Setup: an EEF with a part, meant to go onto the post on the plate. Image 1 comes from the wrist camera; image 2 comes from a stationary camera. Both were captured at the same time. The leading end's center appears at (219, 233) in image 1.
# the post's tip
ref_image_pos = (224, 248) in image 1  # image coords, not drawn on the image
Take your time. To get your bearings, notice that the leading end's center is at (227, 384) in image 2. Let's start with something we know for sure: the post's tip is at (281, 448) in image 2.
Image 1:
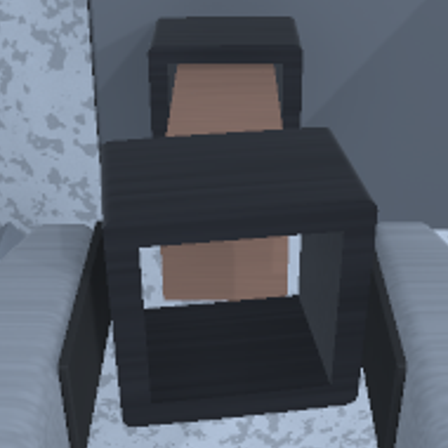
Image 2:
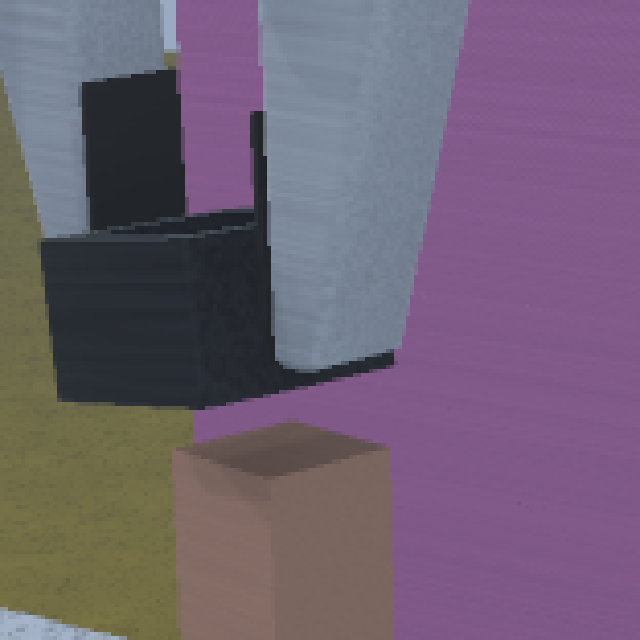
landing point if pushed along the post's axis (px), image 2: (230, 462)
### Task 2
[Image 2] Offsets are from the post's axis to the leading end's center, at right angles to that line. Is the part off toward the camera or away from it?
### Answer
toward
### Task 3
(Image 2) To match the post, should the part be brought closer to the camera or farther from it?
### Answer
Farther
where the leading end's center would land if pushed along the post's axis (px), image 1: (220, 198)
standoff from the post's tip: 9 mm
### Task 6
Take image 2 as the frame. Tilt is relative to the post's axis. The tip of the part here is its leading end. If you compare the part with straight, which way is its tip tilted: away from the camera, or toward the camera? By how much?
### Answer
Toward the camera, 7 degrees
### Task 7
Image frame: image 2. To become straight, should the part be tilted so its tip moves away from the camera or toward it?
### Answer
It should be tilted so its tip moves away from the camera.
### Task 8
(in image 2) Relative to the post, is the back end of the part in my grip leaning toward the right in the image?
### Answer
No
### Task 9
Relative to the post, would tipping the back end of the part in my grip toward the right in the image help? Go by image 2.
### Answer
Yes
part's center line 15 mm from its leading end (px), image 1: (237, 303)
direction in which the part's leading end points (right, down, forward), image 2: [0.10, 0.99, 0.11]
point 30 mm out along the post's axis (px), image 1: (223, 391)
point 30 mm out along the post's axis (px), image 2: (272, 193)
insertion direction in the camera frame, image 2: [0.00, 0.98, 0.21]
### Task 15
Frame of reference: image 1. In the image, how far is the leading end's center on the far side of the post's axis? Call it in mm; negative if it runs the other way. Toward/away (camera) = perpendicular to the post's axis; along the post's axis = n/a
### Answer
-8
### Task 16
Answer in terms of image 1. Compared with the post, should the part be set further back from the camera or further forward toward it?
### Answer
Further back
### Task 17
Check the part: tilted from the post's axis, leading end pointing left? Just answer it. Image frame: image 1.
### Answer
yes
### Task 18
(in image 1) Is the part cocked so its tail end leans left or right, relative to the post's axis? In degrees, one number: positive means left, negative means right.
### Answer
-8
